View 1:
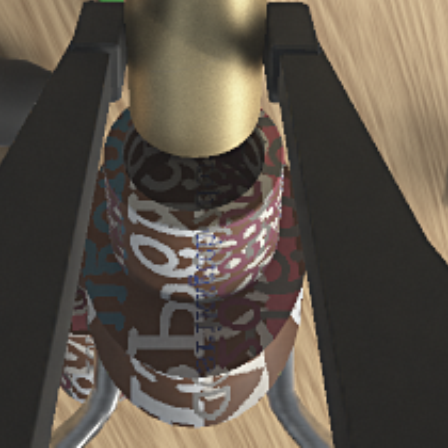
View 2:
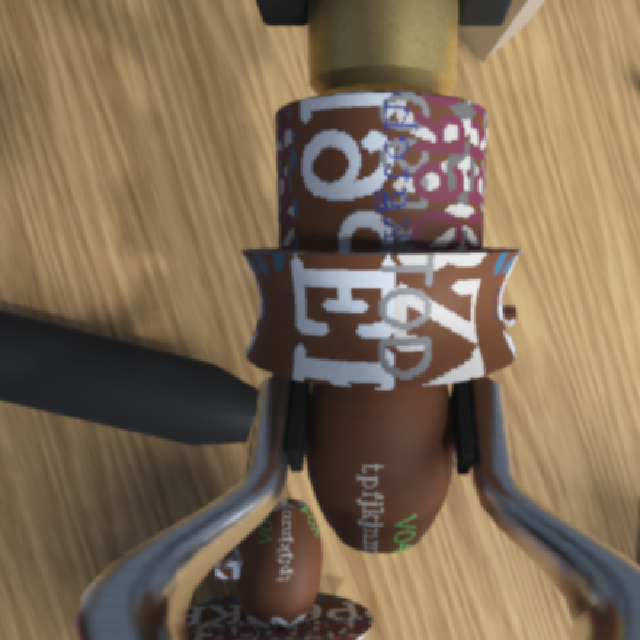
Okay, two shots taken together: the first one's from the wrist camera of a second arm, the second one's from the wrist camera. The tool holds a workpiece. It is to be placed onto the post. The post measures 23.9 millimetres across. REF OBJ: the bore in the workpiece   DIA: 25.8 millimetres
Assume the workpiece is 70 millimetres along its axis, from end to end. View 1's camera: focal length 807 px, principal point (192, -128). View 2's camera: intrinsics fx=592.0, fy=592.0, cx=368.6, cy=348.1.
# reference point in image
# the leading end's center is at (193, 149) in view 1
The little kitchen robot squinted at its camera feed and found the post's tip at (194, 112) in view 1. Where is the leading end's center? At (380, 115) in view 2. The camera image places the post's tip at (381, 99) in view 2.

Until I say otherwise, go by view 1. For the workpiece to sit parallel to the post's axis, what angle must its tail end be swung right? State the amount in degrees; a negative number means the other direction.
-1
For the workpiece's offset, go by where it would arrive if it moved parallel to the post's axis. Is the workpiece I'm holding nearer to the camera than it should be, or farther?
It's nearer than it should be.
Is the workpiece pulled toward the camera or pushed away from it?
pulled
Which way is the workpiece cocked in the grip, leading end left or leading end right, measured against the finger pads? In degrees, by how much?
Left, 1°
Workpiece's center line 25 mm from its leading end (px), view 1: (194, 236)
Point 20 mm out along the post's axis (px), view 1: (193, 184)
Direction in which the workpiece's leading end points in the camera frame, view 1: [0.00, -0.86, -0.51]
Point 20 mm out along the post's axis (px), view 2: (380, 223)
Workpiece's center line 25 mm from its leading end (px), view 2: (380, 276)
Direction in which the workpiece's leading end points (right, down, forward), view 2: [0.00, -0.98, -0.19]
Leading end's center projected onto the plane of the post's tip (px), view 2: (381, 91)
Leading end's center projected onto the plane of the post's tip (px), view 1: (193, 135)
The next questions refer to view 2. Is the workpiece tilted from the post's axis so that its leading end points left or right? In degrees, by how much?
Left, 1°
